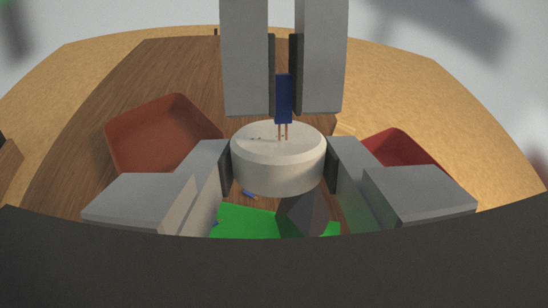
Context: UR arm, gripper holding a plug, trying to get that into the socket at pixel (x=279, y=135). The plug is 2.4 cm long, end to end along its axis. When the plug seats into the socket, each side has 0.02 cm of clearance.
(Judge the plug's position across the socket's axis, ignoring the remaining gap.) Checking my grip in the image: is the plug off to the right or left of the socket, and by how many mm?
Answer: Right, 1.5 mm

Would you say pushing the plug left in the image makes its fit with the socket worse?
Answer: No

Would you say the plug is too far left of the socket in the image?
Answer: No

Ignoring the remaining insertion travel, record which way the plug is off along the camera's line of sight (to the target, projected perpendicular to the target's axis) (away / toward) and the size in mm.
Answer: Toward, 5.4 mm
